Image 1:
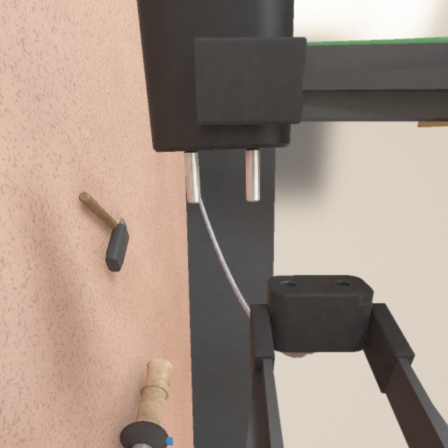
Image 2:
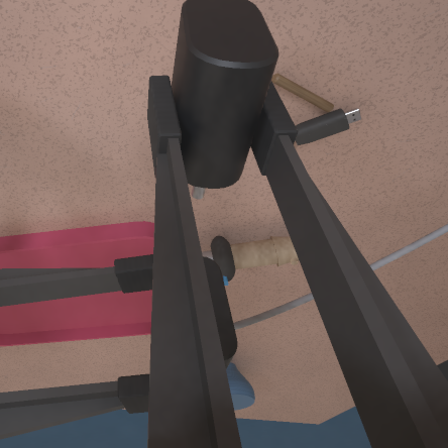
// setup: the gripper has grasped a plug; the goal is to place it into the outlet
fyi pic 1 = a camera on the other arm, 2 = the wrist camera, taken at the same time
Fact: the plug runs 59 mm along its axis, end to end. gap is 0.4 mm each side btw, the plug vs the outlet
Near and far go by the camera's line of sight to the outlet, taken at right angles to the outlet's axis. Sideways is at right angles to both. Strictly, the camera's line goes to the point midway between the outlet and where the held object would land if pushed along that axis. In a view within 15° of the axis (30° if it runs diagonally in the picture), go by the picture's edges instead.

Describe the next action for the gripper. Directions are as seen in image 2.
Roll the plug 5.4° counterclockwise, as seen from its back end. Shift the plug 12.2 mm right and 29.7 mm to the near side. Then slide it straight in.

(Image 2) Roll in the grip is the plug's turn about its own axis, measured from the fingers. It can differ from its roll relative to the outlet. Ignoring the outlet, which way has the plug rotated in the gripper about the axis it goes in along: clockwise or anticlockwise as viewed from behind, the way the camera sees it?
clockwise
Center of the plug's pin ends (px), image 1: (223,201)
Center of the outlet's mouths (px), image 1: (316,283)
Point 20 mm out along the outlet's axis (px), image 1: (321,225)
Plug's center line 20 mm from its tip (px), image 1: (220,131)
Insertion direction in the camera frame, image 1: [0.01, 0.91, 0.41]
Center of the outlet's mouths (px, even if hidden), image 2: (198,300)
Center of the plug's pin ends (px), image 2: (195,174)
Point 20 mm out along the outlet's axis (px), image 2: (208,270)
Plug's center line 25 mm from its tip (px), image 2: (206,120)
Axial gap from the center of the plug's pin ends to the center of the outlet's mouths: 27.8 mm
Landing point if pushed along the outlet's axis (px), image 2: (184,220)
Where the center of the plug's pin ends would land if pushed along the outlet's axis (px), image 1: (224,283)
